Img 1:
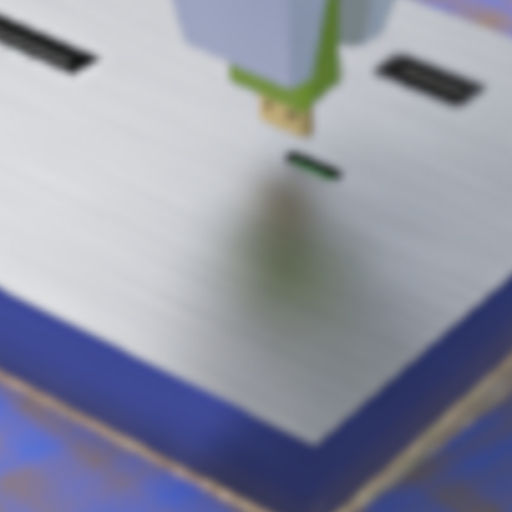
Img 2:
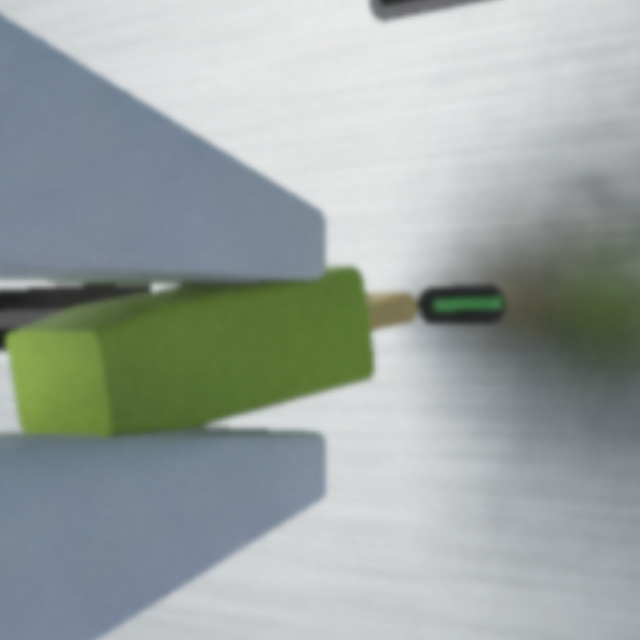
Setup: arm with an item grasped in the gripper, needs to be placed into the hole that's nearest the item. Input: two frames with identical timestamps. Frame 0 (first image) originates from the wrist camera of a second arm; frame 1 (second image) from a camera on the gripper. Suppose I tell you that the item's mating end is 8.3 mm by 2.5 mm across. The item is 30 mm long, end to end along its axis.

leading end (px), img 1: (286, 126)
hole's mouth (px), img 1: (313, 165)
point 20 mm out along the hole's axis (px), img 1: (317, 32)
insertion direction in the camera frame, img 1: [0.00, 0.85, 0.53]
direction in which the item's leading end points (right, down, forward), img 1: [0.05, 0.81, 0.59]
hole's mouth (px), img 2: (460, 305)
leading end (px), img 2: (379, 307)
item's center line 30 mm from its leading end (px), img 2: (61, 383)
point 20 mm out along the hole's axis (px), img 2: (263, 326)
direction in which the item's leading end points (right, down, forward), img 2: [0.75, -0.19, 0.63]
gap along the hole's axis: 4 mm
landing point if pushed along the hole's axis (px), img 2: (416, 303)
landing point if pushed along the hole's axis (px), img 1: (285, 152)

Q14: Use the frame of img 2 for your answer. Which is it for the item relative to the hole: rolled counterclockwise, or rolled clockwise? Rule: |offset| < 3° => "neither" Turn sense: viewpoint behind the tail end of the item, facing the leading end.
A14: neither

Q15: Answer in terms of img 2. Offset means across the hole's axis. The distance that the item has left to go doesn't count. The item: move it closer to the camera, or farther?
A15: Closer

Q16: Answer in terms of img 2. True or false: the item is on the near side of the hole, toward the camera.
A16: False
